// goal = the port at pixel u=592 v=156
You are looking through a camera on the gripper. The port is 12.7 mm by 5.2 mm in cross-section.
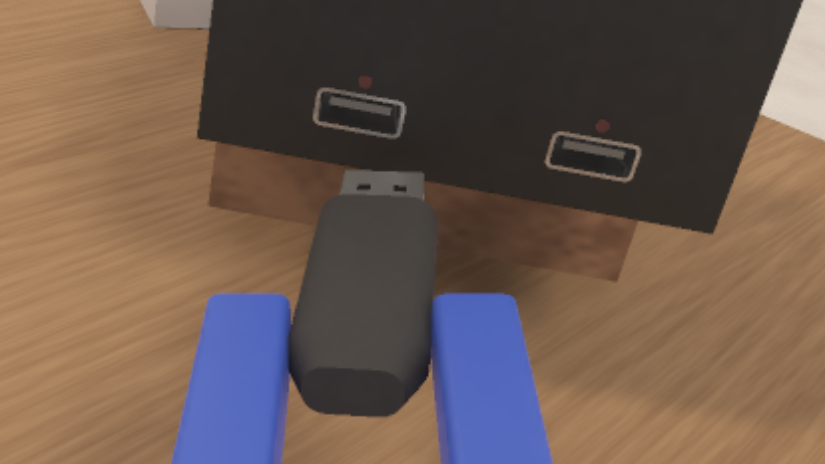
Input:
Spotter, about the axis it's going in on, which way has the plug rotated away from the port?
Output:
Counterclockwise

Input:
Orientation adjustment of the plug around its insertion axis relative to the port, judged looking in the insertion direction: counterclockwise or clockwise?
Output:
clockwise

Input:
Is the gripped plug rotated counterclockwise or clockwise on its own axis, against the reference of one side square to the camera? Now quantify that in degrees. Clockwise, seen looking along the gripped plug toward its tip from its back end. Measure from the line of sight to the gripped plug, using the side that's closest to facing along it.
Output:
counterclockwise, 7°

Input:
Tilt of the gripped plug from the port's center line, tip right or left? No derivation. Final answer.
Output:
right

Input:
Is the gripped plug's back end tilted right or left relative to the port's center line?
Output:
left

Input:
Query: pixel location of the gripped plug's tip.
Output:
(384, 183)

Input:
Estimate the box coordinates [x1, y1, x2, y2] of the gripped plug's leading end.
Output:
[344, 168, 424, 198]

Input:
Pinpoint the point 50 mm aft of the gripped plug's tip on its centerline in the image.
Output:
(352, 389)

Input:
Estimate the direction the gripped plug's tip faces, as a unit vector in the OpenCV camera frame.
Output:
[0.11, -0.47, 0.87]

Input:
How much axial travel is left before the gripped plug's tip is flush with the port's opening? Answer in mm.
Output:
9.1 mm

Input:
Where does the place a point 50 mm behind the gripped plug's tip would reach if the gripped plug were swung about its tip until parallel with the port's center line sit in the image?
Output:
(365, 388)

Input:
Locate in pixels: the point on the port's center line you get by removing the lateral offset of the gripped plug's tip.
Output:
(600, 183)

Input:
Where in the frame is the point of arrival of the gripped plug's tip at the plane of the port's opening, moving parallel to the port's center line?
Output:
(386, 157)
